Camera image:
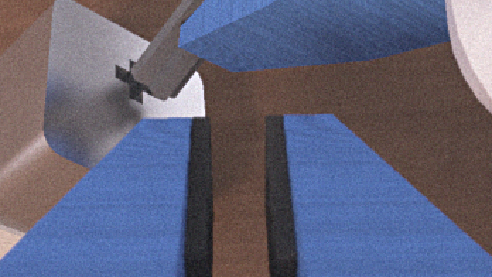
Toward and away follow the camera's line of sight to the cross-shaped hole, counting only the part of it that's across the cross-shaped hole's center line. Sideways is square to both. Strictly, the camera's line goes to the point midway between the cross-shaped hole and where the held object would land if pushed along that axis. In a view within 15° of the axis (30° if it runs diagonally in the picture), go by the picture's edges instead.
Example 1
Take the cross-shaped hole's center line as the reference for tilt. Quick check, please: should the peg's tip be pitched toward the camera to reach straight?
No
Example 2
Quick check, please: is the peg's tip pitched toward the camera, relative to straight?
Yes
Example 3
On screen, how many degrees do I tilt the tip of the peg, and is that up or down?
12°, up
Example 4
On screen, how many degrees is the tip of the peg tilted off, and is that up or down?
12°, down
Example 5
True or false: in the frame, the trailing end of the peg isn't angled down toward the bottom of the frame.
True
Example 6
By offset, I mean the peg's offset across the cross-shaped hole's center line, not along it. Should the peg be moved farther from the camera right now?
Yes
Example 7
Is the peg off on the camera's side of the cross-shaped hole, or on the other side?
the camera's side
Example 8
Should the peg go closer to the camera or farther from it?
Farther
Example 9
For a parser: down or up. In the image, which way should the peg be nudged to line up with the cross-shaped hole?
up
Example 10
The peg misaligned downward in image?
Yes
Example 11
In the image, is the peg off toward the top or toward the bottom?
Bottom
